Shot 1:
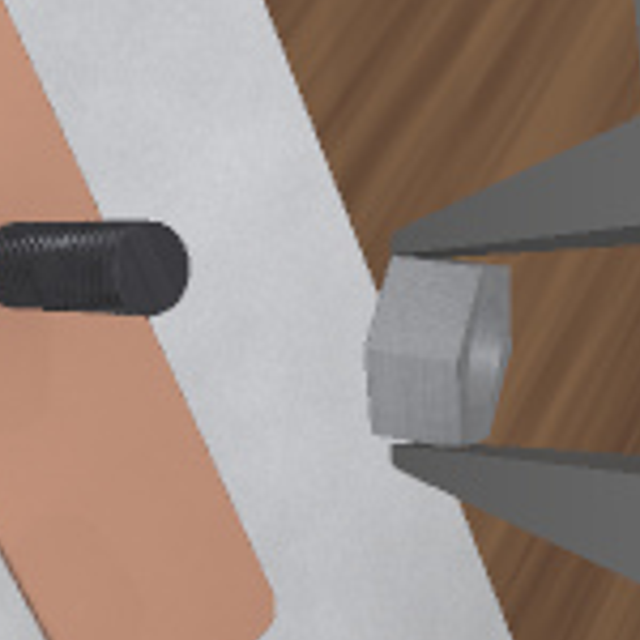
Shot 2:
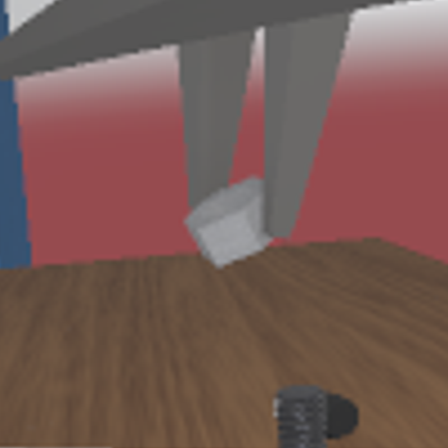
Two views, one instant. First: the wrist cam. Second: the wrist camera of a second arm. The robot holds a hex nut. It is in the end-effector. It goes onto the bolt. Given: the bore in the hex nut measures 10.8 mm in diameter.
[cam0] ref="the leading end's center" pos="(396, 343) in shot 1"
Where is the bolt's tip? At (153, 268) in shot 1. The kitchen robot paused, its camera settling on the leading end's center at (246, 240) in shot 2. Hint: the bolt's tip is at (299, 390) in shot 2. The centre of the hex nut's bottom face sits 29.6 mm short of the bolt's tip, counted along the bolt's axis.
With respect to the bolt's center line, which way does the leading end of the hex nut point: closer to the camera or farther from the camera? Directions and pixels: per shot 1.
closer
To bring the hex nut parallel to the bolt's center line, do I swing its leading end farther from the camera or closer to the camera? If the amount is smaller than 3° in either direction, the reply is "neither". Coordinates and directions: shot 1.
farther
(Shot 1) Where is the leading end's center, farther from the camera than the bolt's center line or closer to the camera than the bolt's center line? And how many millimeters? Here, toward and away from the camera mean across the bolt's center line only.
5.8 mm farther
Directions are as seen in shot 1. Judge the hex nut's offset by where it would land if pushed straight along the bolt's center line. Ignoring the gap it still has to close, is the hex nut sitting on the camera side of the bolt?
No
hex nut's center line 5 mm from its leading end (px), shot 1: (448, 350)
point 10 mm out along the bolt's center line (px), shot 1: (215, 269)
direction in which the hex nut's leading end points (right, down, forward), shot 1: [-0.95, -0.14, 0.29]
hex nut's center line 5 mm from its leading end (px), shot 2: (234, 218)
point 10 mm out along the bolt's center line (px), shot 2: (297, 339)
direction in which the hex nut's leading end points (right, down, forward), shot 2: [0.52, 0.81, 0.27]
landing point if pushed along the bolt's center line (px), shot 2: (256, 392)
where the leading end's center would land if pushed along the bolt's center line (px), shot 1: (196, 330)
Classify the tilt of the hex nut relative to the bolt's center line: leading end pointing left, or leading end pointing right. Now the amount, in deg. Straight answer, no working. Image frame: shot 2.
22° right
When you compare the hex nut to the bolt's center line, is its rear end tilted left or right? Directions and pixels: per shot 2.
left
